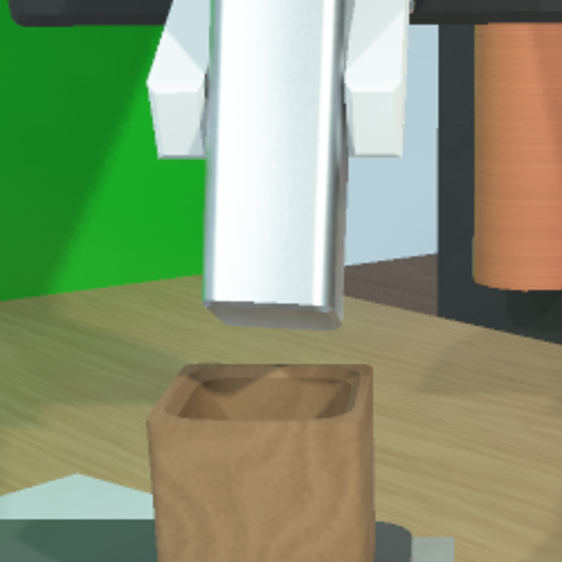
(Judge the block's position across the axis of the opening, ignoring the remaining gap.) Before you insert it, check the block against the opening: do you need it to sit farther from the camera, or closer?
Closer
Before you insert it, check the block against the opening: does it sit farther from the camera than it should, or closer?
Farther
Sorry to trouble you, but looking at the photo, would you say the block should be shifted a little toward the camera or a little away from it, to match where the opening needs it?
toward
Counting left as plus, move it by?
2 mm
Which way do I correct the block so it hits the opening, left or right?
left
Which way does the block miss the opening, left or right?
right
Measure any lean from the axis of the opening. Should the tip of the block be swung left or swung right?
It should be swung right.
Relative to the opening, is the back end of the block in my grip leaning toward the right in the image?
Yes
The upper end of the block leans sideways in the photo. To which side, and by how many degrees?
Right, 5°
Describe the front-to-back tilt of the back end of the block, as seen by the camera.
Leaning away from the camera
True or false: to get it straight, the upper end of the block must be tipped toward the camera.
True
